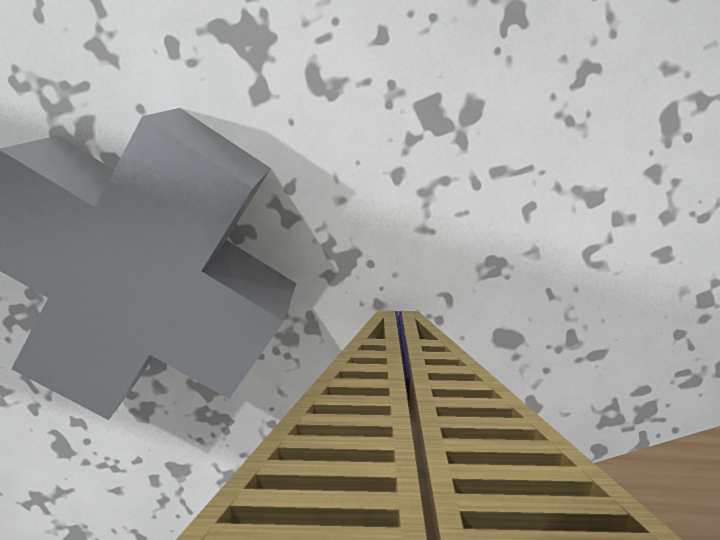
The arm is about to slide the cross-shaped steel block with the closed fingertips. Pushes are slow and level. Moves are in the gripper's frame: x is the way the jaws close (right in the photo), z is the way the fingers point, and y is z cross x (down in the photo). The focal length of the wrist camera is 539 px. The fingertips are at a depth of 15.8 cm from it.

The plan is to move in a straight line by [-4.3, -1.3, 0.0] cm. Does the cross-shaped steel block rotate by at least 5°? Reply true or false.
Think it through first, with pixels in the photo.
The push goes from [397, 326] to [246, 283].
In the photo, it goes mostly left.
The center of mass is at [143, 266]. Projected to the push's height, it's at [154, 257].
The push's line passes through the center of mass.
Pushing left, through the center of mass, slides it with almost no turn.
Answer: false
